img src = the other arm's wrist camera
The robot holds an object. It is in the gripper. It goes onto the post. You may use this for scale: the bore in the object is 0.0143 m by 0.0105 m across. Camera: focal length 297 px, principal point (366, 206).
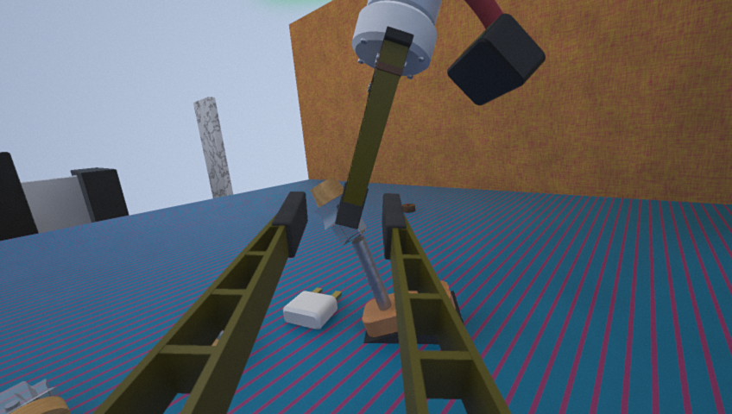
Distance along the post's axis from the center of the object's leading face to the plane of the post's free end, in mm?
3 mm

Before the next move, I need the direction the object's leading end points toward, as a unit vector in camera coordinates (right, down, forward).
[0.51, 0.86, 0.07]

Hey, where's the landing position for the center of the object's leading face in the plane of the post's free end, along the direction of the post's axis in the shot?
(356, 239)

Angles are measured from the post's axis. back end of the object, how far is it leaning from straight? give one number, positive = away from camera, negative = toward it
+7°

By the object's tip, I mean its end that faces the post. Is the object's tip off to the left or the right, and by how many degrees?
The right, 9°

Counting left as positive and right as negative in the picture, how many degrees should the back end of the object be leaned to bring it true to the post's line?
-9°

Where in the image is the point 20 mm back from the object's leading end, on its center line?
(341, 214)

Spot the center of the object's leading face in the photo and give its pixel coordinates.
(355, 236)

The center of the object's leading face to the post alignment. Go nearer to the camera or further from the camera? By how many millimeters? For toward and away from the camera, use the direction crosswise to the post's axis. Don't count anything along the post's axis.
Unclear from this view: somewhere between 7 mm nearer and 5 mm further. A closer look or another angle would help.

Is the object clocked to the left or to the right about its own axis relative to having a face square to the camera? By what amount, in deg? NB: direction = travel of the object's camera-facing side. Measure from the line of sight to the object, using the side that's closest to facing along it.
20° left

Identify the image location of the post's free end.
(358, 239)

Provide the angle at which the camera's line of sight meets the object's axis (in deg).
82

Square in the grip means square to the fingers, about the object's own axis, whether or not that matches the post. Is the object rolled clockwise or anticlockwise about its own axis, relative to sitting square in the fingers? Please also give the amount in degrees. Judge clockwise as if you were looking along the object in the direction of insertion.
16° clockwise

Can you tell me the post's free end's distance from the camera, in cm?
22.7 cm

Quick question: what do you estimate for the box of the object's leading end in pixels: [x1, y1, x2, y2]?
[341, 227, 367, 246]

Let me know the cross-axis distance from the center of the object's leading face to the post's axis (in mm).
2
